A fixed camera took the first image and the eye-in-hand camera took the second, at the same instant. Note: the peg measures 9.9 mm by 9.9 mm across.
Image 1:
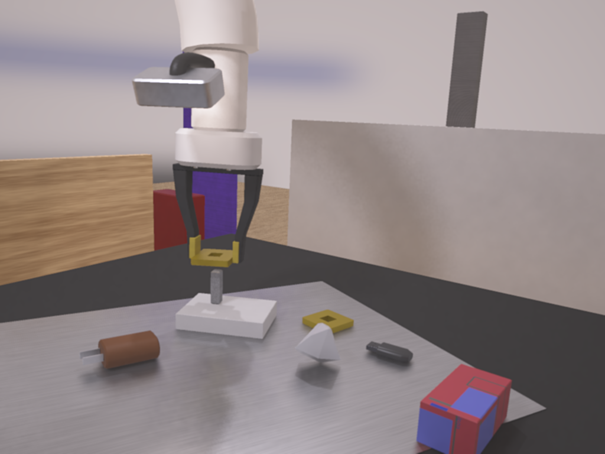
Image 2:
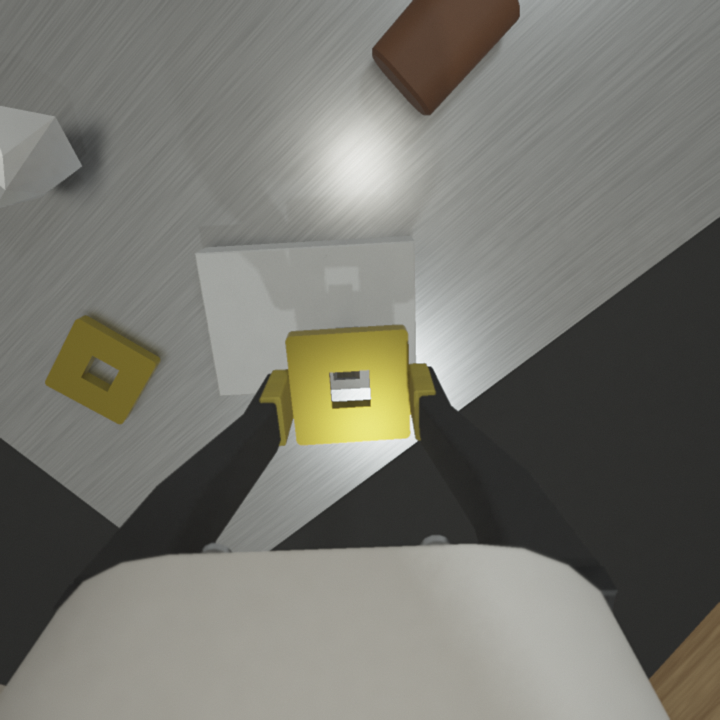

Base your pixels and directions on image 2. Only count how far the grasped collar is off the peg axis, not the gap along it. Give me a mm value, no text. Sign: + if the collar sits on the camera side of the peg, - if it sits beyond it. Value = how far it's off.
-1
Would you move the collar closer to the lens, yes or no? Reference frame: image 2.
Yes
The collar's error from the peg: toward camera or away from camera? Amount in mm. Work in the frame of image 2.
Away from camera, 1 mm.
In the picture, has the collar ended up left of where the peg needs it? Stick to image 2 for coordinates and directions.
No
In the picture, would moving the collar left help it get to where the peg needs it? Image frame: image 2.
Yes
